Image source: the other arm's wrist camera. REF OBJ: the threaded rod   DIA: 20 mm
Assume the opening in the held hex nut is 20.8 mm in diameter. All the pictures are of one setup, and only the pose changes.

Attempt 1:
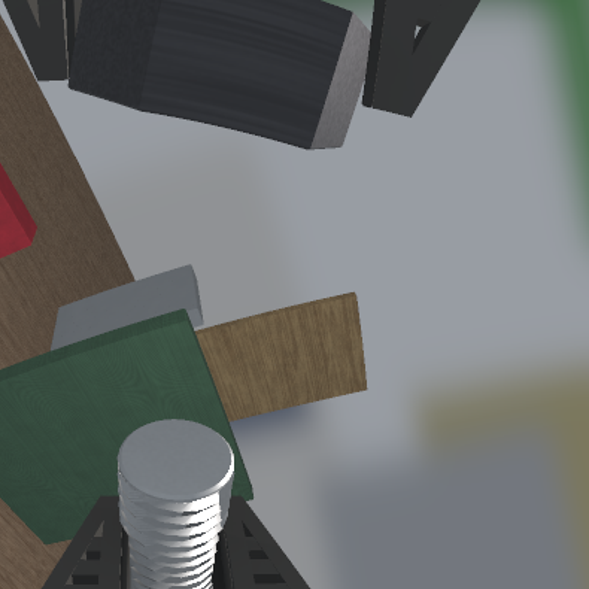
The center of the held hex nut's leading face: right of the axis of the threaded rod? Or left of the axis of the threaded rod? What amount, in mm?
2.1 mm right

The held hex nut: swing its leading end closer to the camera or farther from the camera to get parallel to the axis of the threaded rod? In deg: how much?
2° farther

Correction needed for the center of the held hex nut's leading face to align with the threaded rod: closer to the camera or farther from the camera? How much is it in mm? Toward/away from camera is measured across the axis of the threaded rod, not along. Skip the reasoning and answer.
11.2 mm closer

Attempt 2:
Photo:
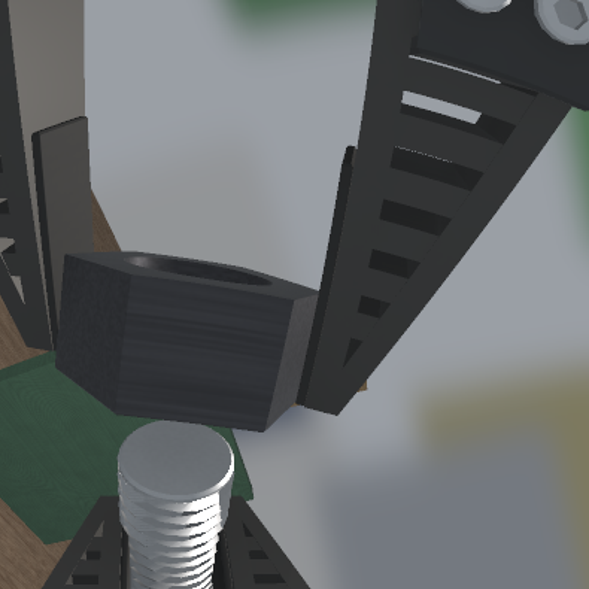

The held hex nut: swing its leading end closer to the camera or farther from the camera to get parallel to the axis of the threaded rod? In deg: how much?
18° farther

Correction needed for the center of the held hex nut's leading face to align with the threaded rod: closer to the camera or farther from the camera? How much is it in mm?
0.4 mm closer

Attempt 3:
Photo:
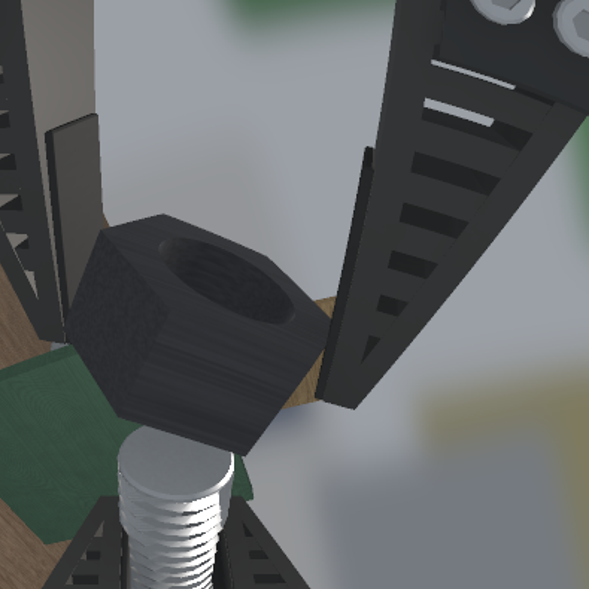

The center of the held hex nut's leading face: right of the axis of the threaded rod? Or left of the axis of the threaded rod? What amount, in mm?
0.4 mm left

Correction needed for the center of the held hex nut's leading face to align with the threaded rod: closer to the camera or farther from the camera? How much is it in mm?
4.3 mm closer

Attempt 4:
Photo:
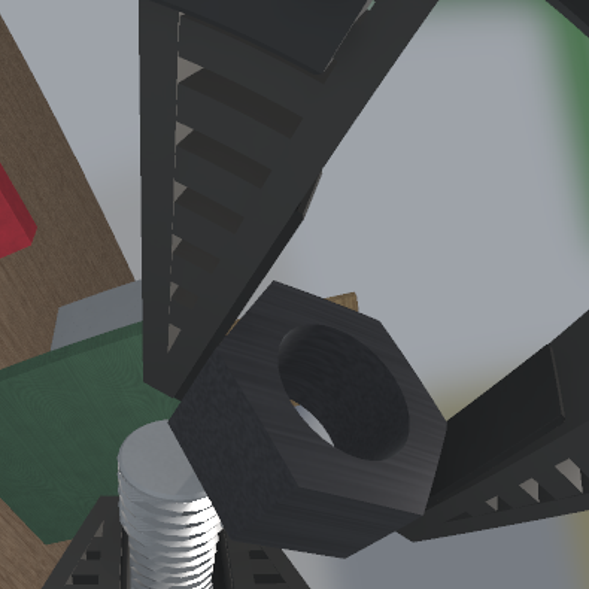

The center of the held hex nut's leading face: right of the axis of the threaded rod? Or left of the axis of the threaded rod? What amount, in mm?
16.4 mm right

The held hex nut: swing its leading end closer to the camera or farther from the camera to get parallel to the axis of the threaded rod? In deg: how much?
13° closer

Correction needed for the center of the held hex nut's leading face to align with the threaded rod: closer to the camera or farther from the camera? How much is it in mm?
3.2 mm farther

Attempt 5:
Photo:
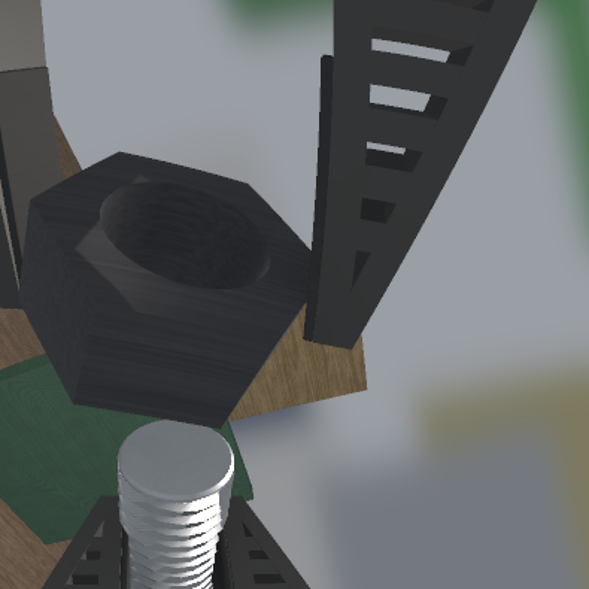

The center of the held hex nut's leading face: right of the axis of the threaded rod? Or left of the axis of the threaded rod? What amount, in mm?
4.4 mm left

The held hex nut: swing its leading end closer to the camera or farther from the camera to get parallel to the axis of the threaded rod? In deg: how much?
15° closer

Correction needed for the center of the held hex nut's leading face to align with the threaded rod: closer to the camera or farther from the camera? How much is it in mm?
1.3 mm closer

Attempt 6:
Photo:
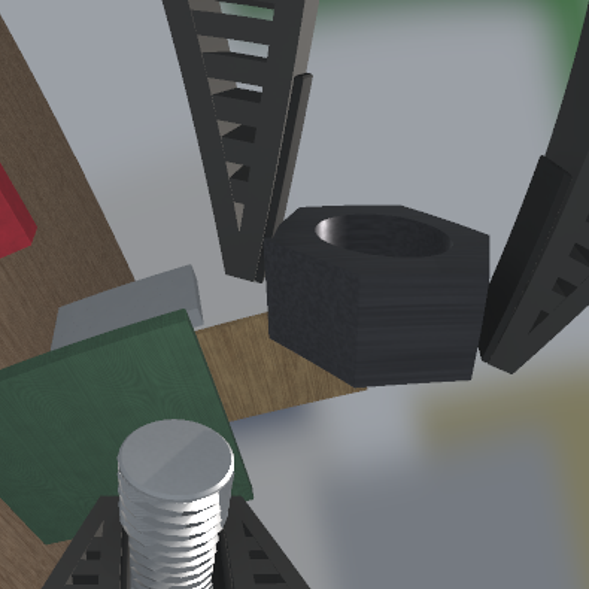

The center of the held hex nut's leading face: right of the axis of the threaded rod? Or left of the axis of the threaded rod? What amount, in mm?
28.6 mm right

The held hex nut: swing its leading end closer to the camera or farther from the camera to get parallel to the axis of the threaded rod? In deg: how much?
1° farther

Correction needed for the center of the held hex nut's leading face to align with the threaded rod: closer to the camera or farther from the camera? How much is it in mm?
18.3 mm closer

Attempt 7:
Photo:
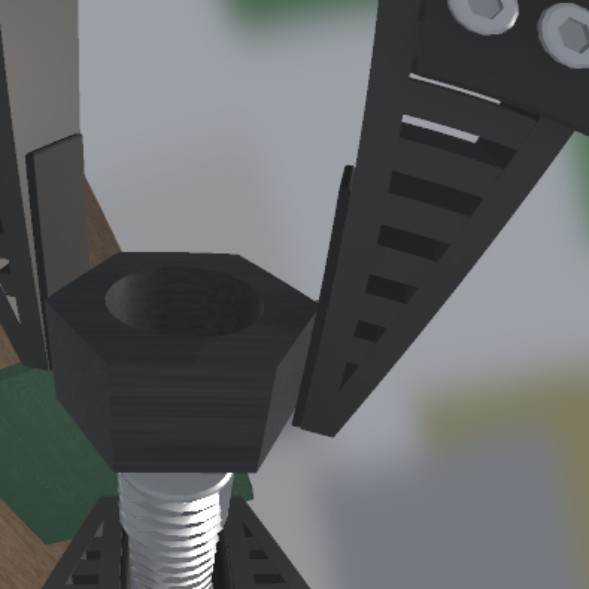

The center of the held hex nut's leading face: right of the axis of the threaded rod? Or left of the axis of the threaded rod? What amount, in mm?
0.0 mm

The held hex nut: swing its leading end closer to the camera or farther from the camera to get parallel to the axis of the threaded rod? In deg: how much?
0°

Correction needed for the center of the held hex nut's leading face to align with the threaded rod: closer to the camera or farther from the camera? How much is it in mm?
0.0 mm

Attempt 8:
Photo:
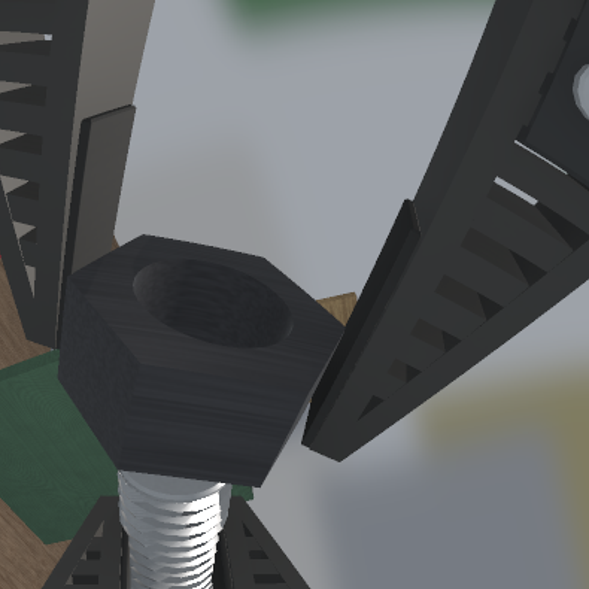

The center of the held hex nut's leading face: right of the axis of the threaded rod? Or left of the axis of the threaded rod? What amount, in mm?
0.7 mm right

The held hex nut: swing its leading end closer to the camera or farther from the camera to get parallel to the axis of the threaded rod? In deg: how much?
3° closer

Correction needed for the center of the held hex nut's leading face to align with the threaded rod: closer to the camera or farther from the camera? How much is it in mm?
1.8 mm farther
